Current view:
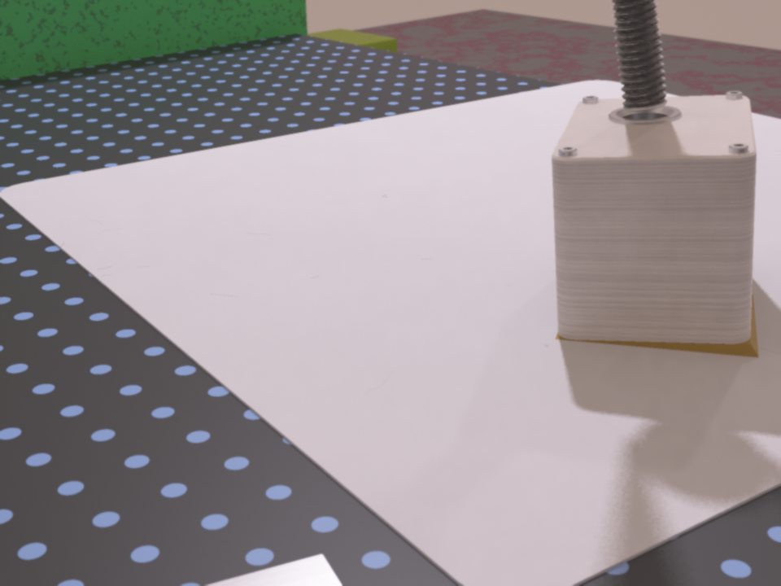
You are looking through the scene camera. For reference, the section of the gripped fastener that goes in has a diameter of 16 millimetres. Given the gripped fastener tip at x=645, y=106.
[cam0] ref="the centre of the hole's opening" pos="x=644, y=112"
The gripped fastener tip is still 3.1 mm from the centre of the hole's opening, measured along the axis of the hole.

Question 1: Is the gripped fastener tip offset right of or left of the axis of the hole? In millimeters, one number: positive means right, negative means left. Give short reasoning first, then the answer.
Tip at x=645, y=106, hole at x=644, y=112
Gap along the axis ≈ 3.1 mm
Pushed straight in, it lands at x=645, y=114
Its miss has a component of 0.6 px right
Scale that way ≈ 2.86 px/mm
Offset = 0.6 / 2.86 = 0.2 mm
=> 0.2

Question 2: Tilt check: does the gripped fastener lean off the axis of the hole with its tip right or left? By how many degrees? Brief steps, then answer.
Tip at x=645, y=106
30 mm back along its center line: x=636, y=21
If it were straight, that would be at x=644, y=20
The difference has a component of 8.8 px left
At about 2.96 px/mm, that's 8.8 / 2.96 = 3.0 mm
Its back end leans asin(3.0 / 30) = 6° that way, so its tip points right
=> Right, 6°
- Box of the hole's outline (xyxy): [620, 107, 668, 118]
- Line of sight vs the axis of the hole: 77°
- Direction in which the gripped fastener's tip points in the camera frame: [0.18, 0.92, 0.34]
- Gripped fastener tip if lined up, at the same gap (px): x=644, y=104
